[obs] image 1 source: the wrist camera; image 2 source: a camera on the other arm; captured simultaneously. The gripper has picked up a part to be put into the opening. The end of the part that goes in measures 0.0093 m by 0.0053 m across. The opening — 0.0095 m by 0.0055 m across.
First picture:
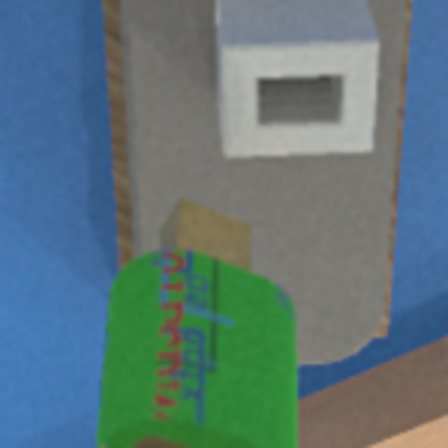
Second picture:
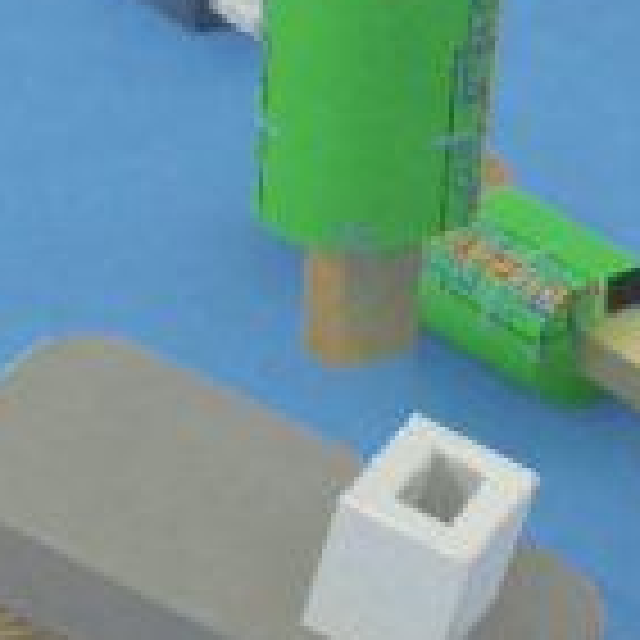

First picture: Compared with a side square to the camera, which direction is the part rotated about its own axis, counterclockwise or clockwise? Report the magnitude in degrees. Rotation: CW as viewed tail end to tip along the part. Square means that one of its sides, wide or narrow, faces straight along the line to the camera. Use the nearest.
25° clockwise
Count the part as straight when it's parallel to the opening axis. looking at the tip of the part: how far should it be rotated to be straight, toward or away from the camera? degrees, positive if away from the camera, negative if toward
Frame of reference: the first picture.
+13°
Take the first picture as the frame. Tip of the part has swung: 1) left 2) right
2
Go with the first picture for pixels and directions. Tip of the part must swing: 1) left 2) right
1
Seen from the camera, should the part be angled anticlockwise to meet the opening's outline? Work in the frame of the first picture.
Yes
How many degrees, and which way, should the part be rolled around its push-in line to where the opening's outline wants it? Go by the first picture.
27° counterclockwise.
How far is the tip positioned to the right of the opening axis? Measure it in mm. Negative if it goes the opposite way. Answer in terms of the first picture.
-12
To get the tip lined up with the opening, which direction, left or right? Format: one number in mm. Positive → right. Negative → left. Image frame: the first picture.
12
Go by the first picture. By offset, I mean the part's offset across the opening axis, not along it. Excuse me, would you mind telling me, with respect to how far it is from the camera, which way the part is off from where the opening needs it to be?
Too far from the camera
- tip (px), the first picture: (205, 225)
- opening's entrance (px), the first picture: (299, 101)
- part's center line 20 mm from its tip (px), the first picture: (201, 350)
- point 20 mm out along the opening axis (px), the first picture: (316, 185)
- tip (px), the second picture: (357, 350)
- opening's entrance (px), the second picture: (443, 484)
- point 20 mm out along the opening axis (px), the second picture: (505, 301)
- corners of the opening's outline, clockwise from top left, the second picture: (436, 446), (490, 473), (449, 523), (394, 495)
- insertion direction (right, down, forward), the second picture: [-0.32, 0.69, 0.65]
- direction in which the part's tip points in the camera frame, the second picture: [-0.13, 0.81, 0.57]
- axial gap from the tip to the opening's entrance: 1 mm
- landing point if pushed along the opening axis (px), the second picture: (353, 363)
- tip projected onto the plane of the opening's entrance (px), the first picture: (205, 219)
